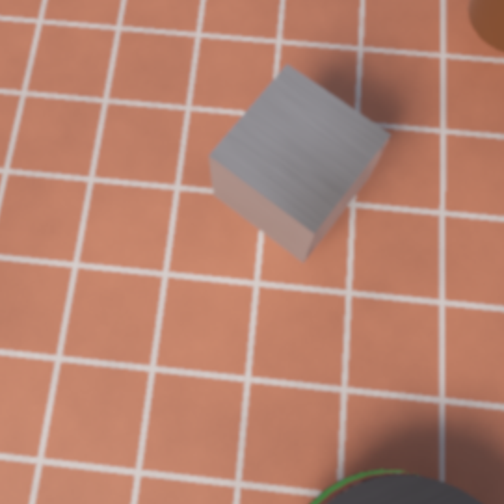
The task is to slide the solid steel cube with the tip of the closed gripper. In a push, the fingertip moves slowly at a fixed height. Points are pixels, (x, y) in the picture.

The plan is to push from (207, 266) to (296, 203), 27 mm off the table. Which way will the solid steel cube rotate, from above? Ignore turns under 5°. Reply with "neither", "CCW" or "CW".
CCW

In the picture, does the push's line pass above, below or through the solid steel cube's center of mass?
Below it

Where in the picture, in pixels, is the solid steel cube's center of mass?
(295, 167)

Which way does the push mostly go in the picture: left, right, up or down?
right
